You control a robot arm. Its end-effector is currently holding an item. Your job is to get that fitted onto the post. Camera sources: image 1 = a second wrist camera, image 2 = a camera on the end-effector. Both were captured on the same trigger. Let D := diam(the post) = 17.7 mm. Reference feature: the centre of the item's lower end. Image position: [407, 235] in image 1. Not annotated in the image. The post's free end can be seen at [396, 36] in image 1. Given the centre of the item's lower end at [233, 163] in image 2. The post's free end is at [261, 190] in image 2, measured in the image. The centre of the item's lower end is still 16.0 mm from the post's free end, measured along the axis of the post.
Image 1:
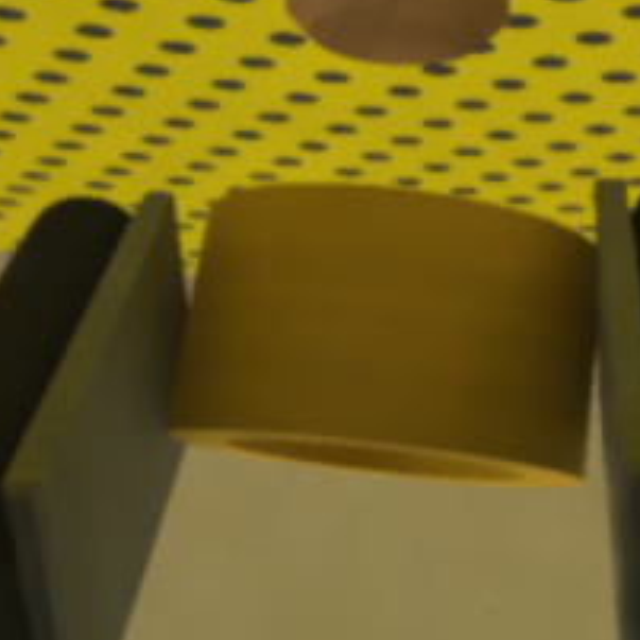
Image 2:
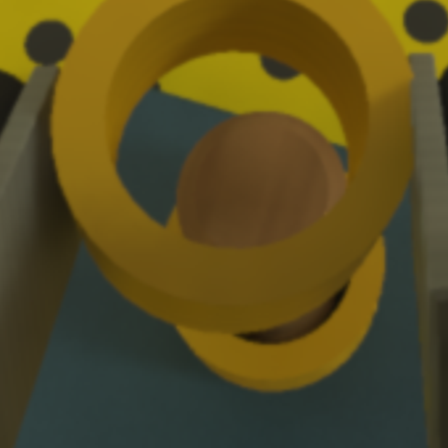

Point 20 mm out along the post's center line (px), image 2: [252, 138]
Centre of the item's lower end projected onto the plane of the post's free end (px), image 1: [419, 31]

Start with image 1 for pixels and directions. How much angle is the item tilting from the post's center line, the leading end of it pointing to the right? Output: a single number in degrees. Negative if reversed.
4.8

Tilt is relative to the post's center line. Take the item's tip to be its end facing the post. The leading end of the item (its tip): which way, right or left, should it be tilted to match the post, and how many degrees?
Left, 4.8°

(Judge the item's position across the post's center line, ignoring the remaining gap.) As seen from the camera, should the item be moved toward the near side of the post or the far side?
far
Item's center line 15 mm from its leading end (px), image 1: [377, 449]

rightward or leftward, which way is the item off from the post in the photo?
rightward
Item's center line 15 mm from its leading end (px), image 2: [238, 115]
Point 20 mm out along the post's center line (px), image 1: [380, 293]
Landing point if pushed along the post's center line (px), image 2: [242, 202]

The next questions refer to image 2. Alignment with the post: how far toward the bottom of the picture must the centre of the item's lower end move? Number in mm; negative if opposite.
-1.2

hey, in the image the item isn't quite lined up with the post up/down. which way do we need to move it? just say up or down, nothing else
up
